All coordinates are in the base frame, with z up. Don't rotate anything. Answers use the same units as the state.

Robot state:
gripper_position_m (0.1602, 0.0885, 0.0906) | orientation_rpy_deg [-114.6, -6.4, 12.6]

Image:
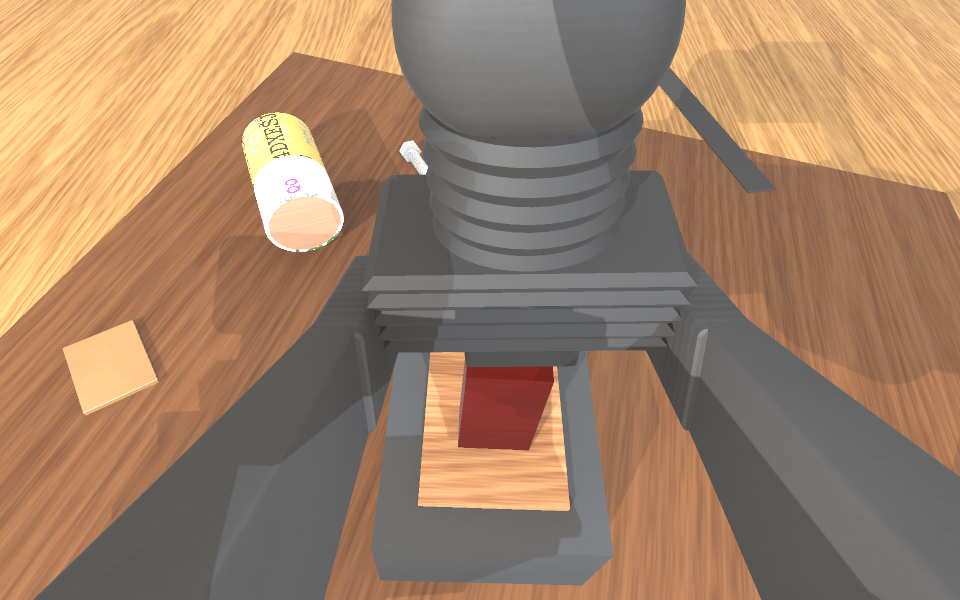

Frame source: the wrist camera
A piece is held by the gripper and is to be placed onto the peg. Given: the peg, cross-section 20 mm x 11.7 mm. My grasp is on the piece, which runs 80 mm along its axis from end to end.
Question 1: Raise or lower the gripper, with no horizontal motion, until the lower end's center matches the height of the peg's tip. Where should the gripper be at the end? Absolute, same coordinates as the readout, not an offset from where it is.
(0.1602, 0.0885, 0.0839)
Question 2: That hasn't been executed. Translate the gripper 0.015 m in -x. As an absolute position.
(0.1452, 0.0885, 0.0906)
